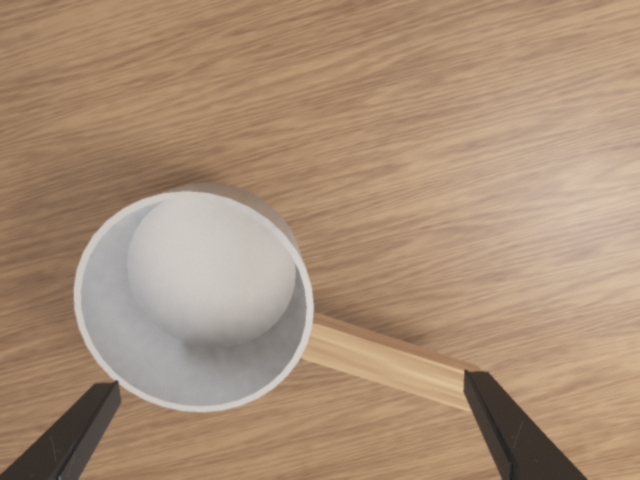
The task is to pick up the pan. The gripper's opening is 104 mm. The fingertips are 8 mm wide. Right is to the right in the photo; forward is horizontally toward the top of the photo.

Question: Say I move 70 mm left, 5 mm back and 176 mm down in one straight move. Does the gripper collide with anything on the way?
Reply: Yes.
